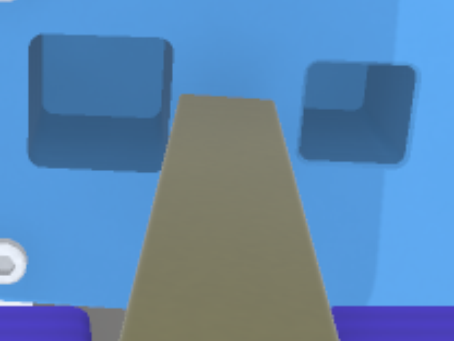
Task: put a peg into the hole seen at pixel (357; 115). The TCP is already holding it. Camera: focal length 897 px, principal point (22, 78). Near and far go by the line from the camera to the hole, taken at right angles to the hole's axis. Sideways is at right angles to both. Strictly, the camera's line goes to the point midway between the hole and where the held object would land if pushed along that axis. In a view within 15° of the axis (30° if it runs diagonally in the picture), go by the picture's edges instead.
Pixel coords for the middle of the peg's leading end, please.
(223, 142)
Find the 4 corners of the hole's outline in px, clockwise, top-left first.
(309, 63), (418, 67), (404, 166), (298, 161)
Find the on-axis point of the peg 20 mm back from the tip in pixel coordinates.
(223, 202)
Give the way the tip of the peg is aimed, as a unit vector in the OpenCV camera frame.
[0.22, -0.17, 0.96]
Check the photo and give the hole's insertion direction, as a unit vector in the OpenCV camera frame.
[0.11, -0.29, 0.95]
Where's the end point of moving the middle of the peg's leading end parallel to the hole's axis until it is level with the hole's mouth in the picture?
(219, 129)
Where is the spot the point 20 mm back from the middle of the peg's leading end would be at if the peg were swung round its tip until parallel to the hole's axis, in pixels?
(249, 231)
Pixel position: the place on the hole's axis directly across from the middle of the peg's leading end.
(367, 128)
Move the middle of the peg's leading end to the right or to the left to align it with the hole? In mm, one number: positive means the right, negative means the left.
13.2
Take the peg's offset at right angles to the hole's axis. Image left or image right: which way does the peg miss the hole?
Image left
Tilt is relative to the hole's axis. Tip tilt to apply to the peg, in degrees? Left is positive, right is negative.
+2.1°
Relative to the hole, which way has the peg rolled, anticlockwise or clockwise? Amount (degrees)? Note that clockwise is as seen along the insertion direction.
0.0°
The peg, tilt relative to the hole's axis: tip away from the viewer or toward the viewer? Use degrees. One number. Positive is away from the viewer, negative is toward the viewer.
9.0
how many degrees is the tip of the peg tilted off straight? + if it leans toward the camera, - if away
-9.0°
